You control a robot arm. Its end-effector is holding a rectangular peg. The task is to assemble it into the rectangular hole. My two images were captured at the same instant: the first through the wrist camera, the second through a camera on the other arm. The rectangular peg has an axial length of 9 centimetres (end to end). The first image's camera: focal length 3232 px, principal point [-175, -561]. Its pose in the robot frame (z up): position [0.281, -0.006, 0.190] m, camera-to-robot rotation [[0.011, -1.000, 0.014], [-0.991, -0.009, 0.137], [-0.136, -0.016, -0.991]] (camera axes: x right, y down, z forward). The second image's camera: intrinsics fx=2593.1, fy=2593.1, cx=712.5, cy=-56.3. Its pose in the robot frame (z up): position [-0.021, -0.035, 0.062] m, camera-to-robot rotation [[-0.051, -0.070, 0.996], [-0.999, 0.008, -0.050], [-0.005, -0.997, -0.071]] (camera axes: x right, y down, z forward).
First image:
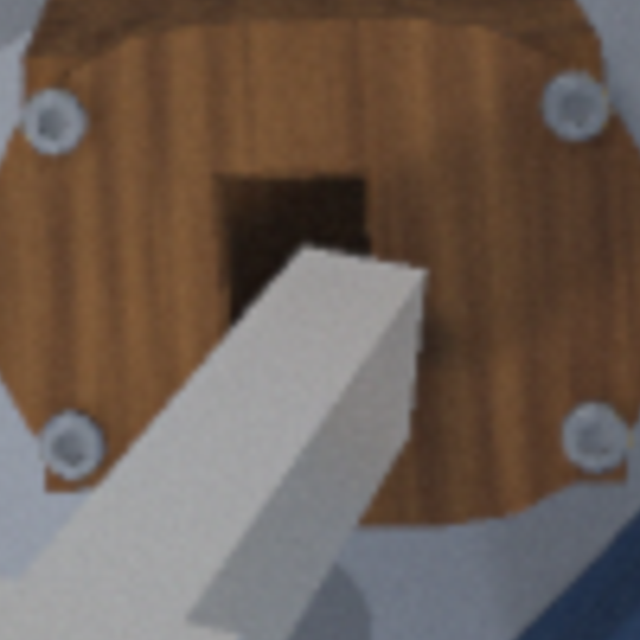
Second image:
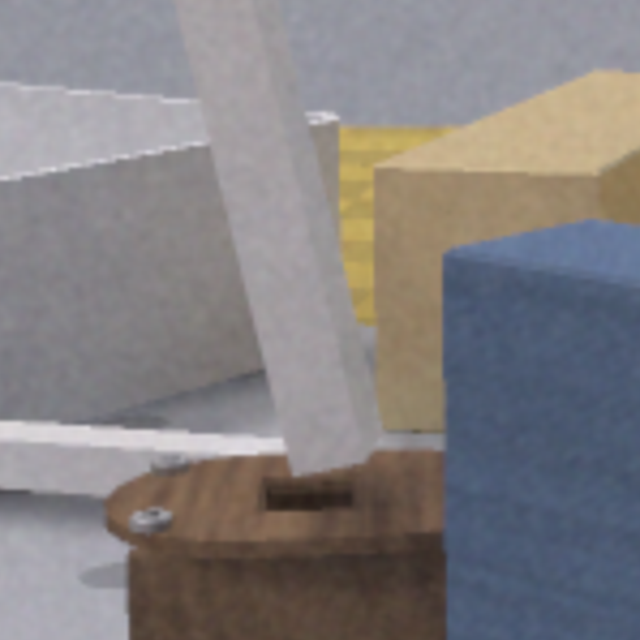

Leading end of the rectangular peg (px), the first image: [355, 341]
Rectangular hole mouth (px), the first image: [299, 274]
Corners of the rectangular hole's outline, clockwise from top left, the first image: [222, 182], [366, 178], [377, 366], [233, 369]
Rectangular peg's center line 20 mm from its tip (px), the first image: [283, 442]
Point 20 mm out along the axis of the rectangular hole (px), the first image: [303, 361]
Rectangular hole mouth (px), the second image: [309, 492]
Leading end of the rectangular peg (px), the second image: [339, 453]
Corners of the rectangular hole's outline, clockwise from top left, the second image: [267, 478], [354, 475], [352, 507], [261, 510]
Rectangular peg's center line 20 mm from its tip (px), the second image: [290, 258]
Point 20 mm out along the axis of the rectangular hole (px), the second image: [306, 293]
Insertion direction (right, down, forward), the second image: [0.00, 1.00, 0.07]
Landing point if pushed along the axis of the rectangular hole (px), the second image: [339, 499]
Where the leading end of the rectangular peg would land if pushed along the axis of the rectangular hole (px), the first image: [353, 321]
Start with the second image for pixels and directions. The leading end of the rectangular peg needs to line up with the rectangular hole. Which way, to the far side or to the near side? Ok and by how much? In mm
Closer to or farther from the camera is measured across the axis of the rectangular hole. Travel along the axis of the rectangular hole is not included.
Far side, 3.0 mm
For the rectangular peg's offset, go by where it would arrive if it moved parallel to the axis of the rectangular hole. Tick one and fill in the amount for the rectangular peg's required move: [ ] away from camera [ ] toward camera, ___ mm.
Away from camera, 3.0 mm
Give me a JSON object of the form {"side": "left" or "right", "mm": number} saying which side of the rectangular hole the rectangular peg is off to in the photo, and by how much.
{"side": "right", "mm": 3.0}
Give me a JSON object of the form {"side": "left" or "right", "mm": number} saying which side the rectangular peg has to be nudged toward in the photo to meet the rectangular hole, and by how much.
{"side": "left", "mm": 3.0}
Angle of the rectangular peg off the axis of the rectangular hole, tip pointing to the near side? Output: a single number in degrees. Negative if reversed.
0
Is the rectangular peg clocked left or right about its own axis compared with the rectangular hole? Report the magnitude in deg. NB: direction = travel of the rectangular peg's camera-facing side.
Left, 9°
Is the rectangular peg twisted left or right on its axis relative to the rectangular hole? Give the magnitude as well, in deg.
Left, 9°
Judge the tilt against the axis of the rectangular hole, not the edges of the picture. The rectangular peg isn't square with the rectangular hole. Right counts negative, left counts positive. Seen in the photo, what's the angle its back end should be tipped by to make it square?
-13°
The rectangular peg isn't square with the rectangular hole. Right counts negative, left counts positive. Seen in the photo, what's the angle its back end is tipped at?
13°
